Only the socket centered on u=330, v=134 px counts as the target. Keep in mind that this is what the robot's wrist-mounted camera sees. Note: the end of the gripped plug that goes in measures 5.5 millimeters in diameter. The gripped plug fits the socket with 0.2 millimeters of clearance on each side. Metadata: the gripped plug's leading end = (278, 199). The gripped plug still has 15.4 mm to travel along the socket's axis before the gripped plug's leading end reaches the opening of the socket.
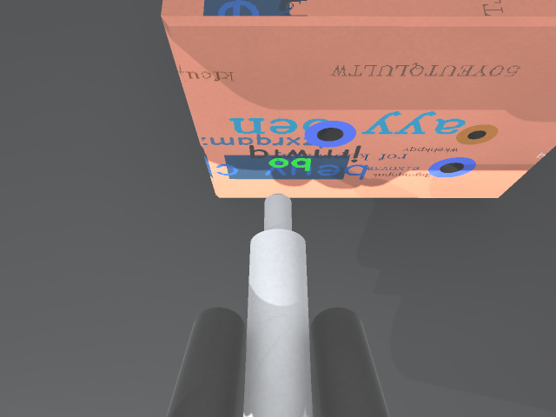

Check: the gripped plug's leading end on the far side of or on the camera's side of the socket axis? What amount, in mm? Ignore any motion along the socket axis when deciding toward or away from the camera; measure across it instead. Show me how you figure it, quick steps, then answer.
Tip at (278, 199), socket at (330, 134)
Gap along the axis ≈ 15.4 mm
Pushed straight in, it lands at (278, 134)
Its miss has a component of 1.7 px towards the camera
Scale that way ≈ 2.35 px/mm
Offset = 1.7 / 2.35 = 0.7 mm
So: 0.7 mm to the camera's side
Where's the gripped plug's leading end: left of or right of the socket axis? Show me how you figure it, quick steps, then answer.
Tip at (278, 199), socket at (330, 134)
Gap along the axis ≈ 15.4 mm
Pushed straight in, it lands at (278, 134)
Its miss has a component of 52.0 px left
Scale that way ≈ 4.58 px/mm
Offset = 52.0 / 4.58 = 11.4 mm
So: left
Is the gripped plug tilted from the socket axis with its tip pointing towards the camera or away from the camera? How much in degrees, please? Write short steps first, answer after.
If it were straight, the gripped plug would be seen about 67° from end-on
It's seen about 52° from end-on
Its back end leans 67 - 52 = 15° towards the camera, so its tip points away from the camera
So: 15 deg away
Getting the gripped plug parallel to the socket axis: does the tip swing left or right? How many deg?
1 deg right
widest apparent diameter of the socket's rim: 27 px
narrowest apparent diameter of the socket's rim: 14 px
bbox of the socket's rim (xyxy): [316, 127, 343, 141]
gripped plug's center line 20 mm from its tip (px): (278, 286)
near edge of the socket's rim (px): (330, 127)
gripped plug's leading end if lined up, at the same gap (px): (333, 199)
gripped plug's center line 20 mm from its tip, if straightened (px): (277, 295)
